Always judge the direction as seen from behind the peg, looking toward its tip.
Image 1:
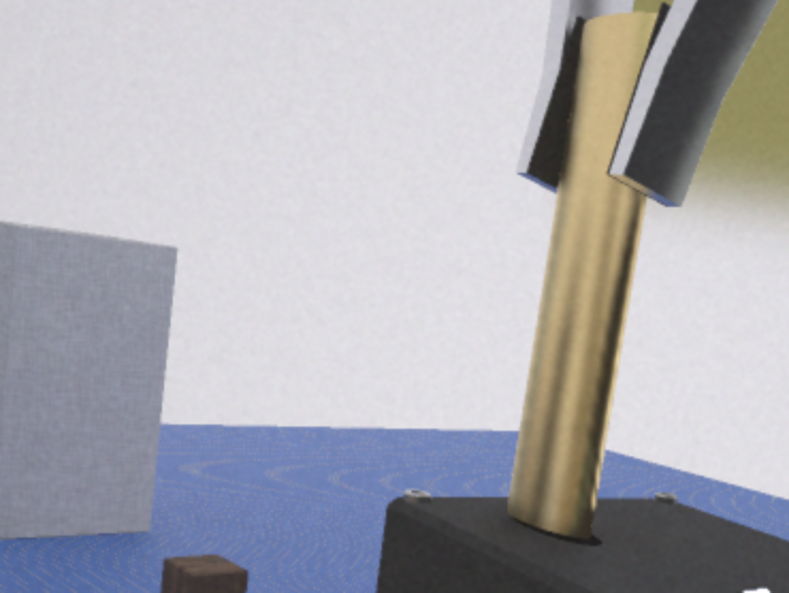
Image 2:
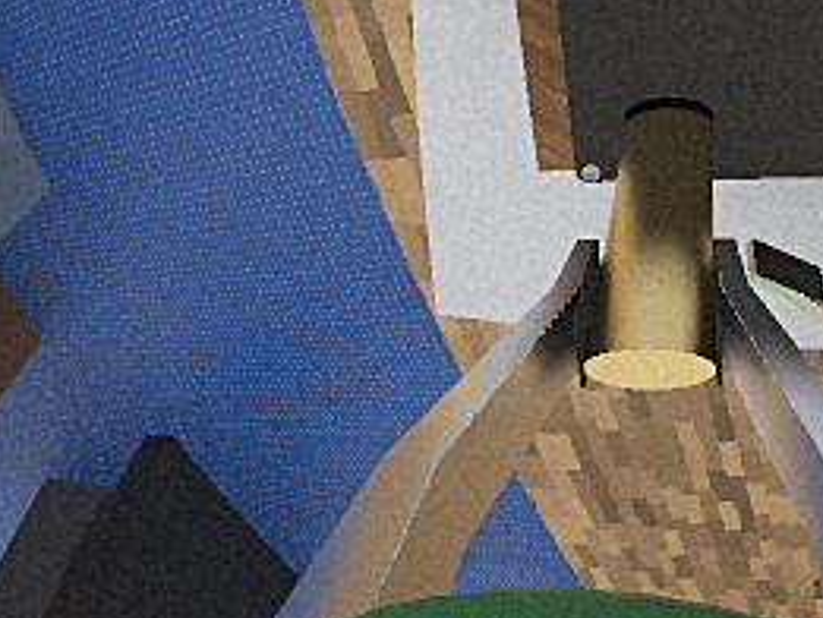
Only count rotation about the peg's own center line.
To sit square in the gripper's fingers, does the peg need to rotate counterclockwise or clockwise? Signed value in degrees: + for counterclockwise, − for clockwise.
0
